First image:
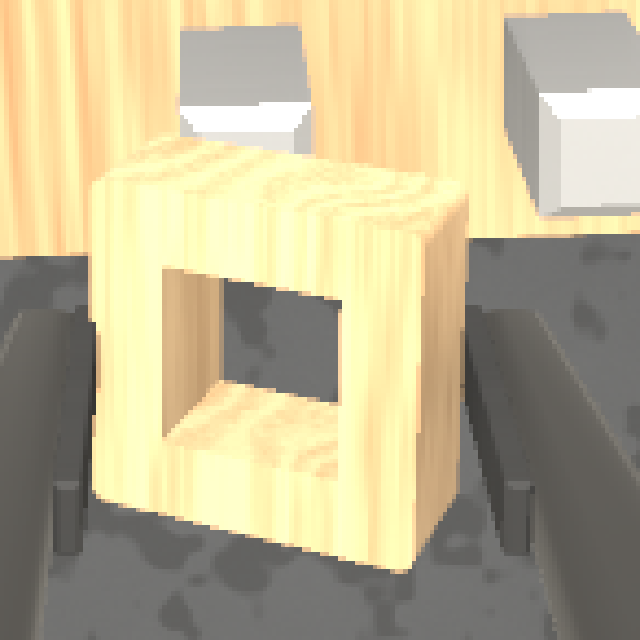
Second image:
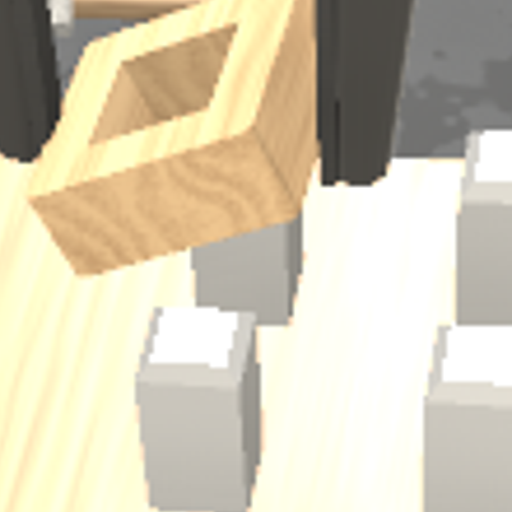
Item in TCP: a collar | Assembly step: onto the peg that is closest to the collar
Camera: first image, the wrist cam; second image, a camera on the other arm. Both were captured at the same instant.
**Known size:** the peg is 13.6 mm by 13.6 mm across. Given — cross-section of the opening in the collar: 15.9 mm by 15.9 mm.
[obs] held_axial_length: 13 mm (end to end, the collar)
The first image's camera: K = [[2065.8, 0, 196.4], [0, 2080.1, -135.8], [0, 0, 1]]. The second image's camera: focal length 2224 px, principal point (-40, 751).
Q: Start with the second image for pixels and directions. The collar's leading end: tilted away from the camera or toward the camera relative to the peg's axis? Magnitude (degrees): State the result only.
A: toward, 9°
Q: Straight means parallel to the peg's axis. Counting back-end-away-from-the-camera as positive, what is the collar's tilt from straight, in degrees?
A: 9 degrees
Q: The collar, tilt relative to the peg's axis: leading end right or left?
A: right
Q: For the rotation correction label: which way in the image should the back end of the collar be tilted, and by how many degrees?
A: Right, 23°
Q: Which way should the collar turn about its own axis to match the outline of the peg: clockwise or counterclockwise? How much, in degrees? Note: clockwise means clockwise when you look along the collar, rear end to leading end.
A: counterclockwise, 2°
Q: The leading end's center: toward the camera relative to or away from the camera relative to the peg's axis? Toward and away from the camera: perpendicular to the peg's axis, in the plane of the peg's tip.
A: toward
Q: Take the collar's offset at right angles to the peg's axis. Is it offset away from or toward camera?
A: Toward
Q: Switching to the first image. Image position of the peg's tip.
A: (248, 176)
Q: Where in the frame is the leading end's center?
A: (303, 313)
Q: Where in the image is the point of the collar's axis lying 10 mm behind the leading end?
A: (260, 360)
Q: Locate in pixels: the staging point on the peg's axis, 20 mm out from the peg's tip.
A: (253, 261)
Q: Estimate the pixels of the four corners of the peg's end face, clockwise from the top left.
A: (198, 133), (294, 129), (296, 218), (202, 222)
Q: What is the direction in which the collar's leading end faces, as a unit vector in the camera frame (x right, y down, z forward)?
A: [0.41, -0.20, 0.89]
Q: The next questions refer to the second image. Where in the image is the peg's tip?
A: (194, 335)
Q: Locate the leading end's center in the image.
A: (212, 169)
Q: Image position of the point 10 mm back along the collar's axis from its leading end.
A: (173, 101)
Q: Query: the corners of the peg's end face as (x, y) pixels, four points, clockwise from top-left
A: (164, 307), (238, 311), (225, 365), (150, 360)
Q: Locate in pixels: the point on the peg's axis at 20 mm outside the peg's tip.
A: (184, 215)
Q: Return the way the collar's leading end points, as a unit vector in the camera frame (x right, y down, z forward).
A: [0.51, 0.61, 0.60]
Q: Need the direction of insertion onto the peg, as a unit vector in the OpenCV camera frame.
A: [0.15, 0.58, 0.80]
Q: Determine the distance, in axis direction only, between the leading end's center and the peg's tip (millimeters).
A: 28 mm
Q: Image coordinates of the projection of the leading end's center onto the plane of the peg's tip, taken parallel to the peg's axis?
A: (225, 344)
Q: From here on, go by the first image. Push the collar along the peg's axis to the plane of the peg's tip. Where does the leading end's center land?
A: (289, 185)
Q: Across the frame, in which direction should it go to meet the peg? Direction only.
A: left
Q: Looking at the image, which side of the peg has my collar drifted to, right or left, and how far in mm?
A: Right, 4 mm
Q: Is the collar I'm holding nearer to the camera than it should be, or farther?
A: It's farther than it should be.
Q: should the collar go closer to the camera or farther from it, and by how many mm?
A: closer to the camera, 1 mm
